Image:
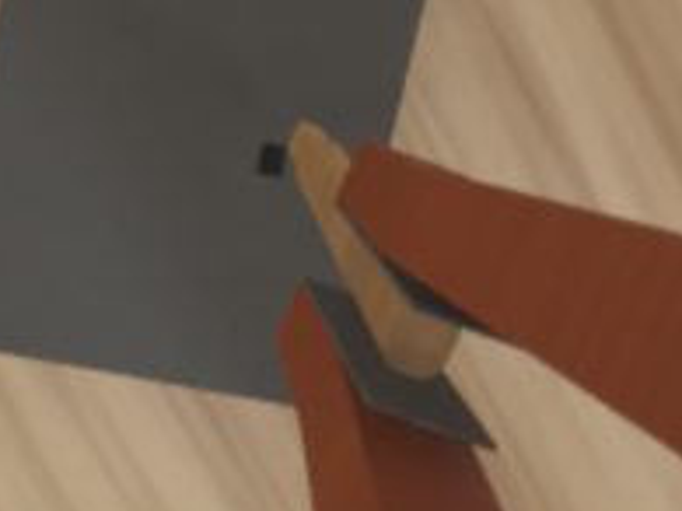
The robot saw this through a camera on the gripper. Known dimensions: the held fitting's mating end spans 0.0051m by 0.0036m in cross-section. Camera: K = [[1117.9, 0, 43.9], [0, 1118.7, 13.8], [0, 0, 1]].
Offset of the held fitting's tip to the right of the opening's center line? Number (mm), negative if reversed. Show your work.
Tip at (303, 137), opening at (272, 160)
Gap along the axis ≈ 10.2 mm
Pushed straight in, it lands at (291, 121)
Its miss has a component of 17.9 px to the right
Scale that way ≈ 5.91 px/mm
Offset = 17.9 / 5.91 = 3.0 mm
=> 3.0

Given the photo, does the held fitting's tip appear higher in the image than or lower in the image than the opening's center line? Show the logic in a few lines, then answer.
Tip at (303, 137), opening at (272, 160)
Gap along the axis ≈ 10.2 mm
Pushed straight in, it lands at (291, 121)
Its miss has a component of 39.8 px toward the top of the picture
Scale that way ≈ 5.69 px/mm
Offset = 39.8 / 5.69 = 7.0 mm
=> Higher

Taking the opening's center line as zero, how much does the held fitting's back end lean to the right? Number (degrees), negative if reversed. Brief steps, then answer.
Tip at (303, 137)
50 mm back along its center line: (384, 273)
If it were straight, that would be at (388, 256)
The difference has a component of 2.8 px to the left
At about 8.63 px/mm, that's 2.8 / 8.63 = 0.3 mm
Its back end leans asin(0.3 / 50) = 0° that way
=> 0

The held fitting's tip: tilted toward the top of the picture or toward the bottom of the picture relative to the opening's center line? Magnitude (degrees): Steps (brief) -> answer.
Tip at (303, 137)
50 mm back along its center line: (384, 273)
If it were straight, that would be at (388, 256)
The difference has a component of 17.3 px toward the bottom of the picture
At about 8.13 px/mm, that's 17.3 / 8.13 = 2.1 mm
Its back end leans asin(2.1 / 50) = 2° that way, so its tip points toward the top of the picture
=> 2° up

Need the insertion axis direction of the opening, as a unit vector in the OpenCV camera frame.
[0.03, -0.17, 0.99]

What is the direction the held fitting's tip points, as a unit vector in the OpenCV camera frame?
[0.04, -0.21, 0.98]
